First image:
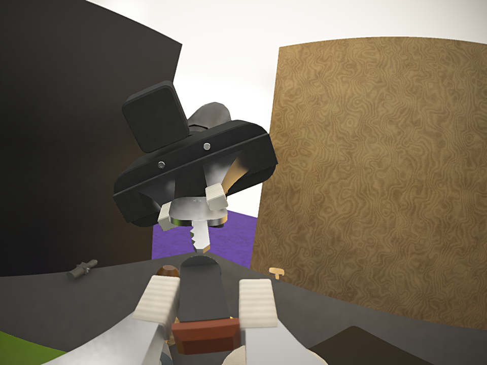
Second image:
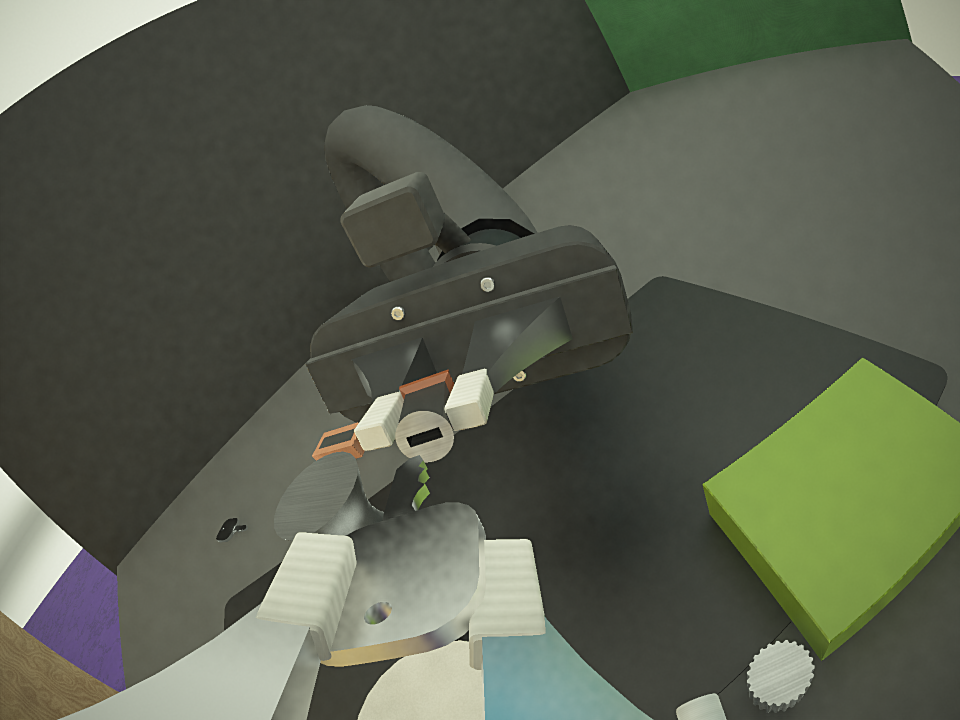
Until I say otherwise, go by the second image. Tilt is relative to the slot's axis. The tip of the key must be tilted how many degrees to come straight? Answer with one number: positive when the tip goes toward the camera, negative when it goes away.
+2°

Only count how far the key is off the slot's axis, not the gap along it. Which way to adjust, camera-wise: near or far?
Far.

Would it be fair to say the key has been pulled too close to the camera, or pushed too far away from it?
pulled

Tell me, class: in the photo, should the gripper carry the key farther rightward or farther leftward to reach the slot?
It should carry it farther rightward.

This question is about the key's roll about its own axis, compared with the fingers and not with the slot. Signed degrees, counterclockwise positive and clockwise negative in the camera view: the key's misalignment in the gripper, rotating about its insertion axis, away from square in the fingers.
22°

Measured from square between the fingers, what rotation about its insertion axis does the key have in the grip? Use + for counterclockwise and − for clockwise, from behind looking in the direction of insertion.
22°

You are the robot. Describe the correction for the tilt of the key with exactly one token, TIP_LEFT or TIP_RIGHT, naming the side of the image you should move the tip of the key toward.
TIP_LEFT

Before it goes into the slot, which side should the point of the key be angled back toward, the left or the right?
It should be angled back toward the left.
